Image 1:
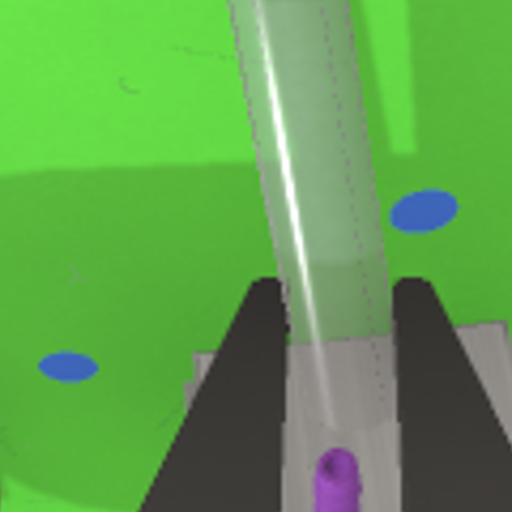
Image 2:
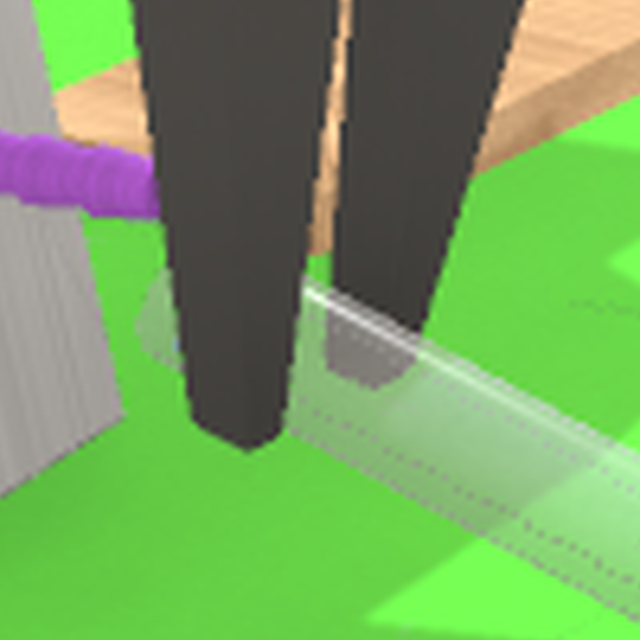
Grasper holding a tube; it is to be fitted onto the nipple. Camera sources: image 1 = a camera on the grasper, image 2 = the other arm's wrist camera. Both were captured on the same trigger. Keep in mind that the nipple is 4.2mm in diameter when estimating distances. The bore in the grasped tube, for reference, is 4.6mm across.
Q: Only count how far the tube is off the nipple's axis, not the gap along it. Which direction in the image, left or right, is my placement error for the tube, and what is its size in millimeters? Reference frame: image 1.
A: Right, 1.3 mm
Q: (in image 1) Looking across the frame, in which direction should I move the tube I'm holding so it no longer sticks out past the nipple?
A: To the left.
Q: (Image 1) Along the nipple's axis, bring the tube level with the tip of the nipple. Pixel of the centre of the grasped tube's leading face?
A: (355, 411)
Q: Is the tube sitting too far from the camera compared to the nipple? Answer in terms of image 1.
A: Yes
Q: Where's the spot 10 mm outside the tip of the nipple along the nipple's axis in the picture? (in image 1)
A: (338, 410)
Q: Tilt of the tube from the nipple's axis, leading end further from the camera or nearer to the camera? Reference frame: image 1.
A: Nearer
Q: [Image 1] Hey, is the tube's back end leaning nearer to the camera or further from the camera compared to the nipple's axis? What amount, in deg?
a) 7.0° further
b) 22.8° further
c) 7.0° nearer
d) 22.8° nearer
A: b
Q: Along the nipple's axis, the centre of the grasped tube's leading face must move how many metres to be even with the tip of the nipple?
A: 0.0016 m
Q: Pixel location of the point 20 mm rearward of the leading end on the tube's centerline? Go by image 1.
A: (319, 190)
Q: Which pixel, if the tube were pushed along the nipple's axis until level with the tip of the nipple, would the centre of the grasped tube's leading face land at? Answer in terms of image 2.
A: (156, 284)
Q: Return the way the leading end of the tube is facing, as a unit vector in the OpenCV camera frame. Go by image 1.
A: [0.14, 0.93, 0.34]
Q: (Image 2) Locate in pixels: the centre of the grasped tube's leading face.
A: (178, 288)
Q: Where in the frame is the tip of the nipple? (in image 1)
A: (337, 465)
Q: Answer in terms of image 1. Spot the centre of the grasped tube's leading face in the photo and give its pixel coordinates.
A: (355, 402)
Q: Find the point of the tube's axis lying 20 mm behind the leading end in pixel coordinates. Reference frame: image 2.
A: (482, 453)
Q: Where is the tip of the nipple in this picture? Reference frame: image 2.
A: (165, 192)
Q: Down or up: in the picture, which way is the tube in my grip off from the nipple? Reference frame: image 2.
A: down
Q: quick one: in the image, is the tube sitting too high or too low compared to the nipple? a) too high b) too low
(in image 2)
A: b
